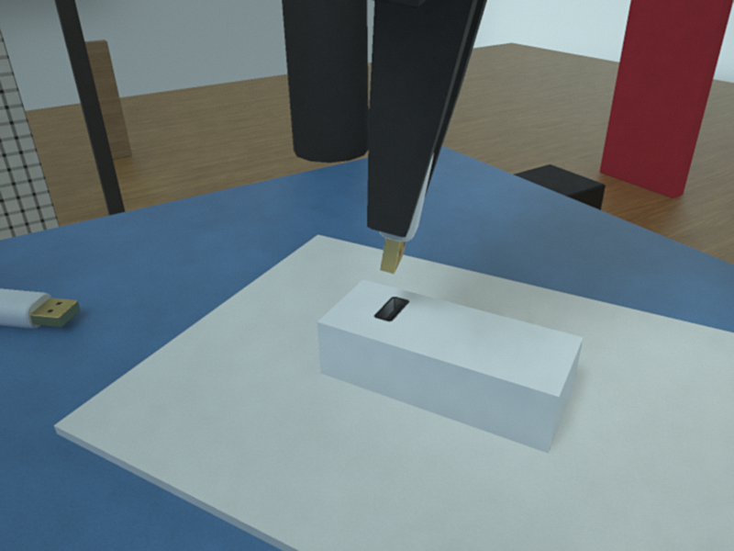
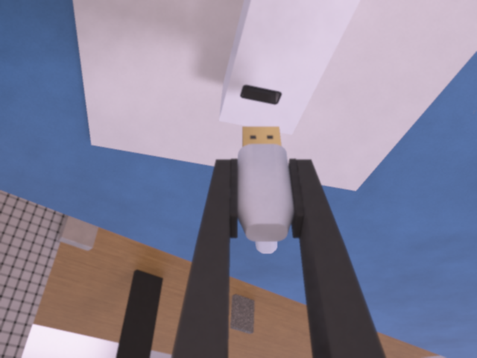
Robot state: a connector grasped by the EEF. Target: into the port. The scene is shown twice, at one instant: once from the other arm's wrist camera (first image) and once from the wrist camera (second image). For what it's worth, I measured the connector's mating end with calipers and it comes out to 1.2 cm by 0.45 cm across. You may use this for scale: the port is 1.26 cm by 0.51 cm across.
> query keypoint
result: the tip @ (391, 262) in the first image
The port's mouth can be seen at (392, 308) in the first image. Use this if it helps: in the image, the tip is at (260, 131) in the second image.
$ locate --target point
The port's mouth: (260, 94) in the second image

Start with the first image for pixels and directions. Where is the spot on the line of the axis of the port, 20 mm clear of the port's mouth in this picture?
(392, 252)
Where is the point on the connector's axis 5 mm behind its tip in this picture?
(394, 248)
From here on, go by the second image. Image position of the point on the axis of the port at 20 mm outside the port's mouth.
(259, 138)
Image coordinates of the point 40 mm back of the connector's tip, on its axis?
(266, 229)
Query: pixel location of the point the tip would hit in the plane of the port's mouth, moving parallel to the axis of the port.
(261, 94)
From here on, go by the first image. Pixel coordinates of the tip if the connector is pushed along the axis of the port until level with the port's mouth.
(391, 309)
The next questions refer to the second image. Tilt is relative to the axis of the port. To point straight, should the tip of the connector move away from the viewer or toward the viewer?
toward
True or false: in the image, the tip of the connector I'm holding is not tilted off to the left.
False
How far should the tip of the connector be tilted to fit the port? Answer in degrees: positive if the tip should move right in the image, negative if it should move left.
+3.3°
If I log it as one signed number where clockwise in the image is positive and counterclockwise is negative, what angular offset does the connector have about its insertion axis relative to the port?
-12.7°
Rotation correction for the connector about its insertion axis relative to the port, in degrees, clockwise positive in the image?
+12.7
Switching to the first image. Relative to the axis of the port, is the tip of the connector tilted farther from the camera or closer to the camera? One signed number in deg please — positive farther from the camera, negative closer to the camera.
+5.5
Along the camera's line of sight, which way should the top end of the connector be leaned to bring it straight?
Away from the camera
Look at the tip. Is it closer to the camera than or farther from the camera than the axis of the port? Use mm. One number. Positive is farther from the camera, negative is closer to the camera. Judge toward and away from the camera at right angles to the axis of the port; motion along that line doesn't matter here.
0
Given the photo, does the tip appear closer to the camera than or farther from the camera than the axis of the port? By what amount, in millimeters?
0 mm
